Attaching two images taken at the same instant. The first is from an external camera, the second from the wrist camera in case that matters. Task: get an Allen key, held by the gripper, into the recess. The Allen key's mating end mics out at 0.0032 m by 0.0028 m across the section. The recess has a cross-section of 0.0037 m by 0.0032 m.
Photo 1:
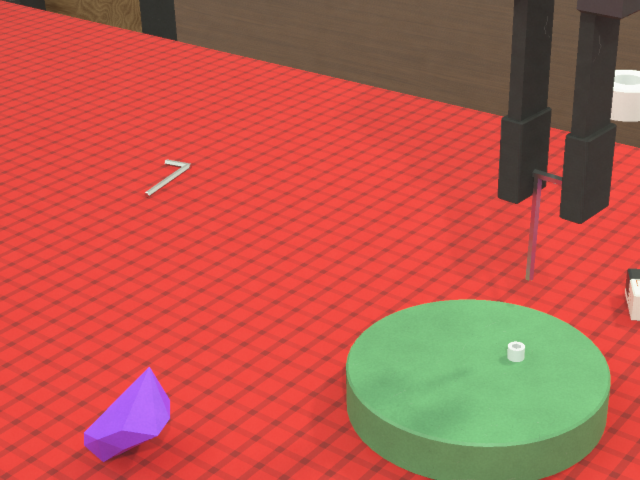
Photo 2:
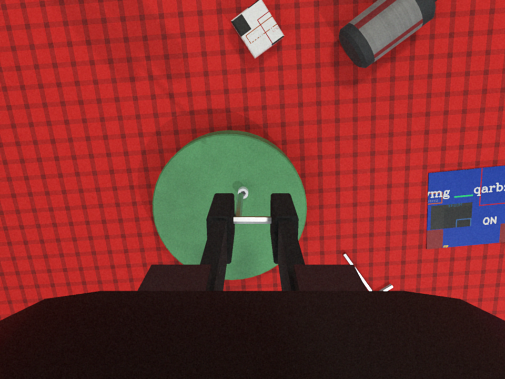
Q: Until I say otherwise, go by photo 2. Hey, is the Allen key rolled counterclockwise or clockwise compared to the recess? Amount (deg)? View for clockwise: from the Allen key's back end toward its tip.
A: Hard to tell from this view: somewhere between 14° clockwise and 22° counterclockwise. I'd look again from closer, or from another side.
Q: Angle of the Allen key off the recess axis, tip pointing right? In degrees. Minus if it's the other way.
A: 0
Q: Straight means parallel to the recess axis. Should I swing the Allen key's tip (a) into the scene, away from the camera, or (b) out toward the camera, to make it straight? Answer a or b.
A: b
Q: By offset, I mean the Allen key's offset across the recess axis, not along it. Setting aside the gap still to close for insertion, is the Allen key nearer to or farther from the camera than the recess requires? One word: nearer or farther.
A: nearer
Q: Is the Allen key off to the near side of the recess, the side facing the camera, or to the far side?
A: near
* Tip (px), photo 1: (529, 278)
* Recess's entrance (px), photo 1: (516, 346)
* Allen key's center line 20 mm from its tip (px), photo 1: (533, 228)
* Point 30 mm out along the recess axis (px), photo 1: (521, 274)
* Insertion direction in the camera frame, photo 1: [0.02, 0.89, 0.46]
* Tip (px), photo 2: (240, 195)
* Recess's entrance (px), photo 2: (242, 193)
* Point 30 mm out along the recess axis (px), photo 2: (241, 210)
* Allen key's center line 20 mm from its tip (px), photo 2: (239, 206)
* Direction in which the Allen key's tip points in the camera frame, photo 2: [0.00, -0.24, 0.97]
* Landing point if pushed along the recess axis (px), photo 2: (241, 182)
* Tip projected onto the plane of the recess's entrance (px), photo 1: (525, 338)
